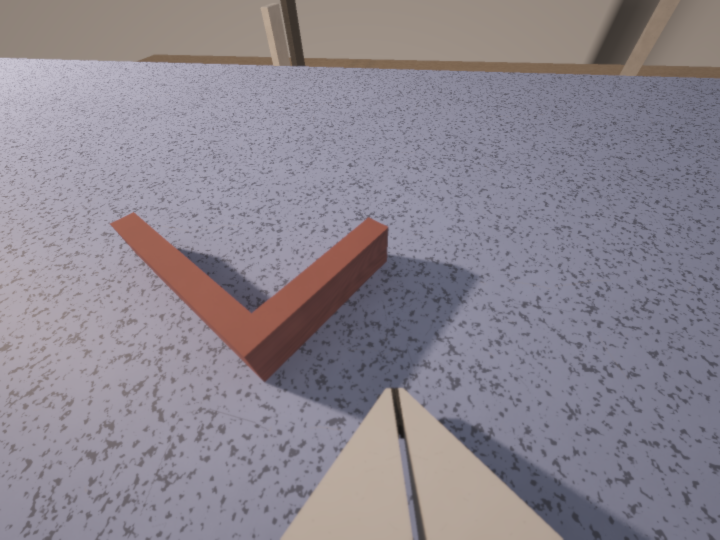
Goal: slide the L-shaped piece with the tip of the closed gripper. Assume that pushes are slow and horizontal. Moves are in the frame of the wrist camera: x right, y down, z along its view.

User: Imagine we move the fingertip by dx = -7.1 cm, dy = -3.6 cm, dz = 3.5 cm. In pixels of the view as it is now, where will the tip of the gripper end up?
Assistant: (264, 304)

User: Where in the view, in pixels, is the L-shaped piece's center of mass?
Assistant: (243, 284)

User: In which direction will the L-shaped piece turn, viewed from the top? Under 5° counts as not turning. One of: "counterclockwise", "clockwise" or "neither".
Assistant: neither

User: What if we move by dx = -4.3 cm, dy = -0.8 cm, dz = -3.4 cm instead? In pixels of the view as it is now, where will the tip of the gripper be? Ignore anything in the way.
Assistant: (277, 413)

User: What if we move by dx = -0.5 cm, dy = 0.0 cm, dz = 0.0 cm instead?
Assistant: (384, 392)

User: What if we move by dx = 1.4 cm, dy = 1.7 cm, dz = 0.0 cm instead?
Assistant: (424, 431)

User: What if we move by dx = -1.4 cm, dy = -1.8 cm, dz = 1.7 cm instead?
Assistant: (364, 344)
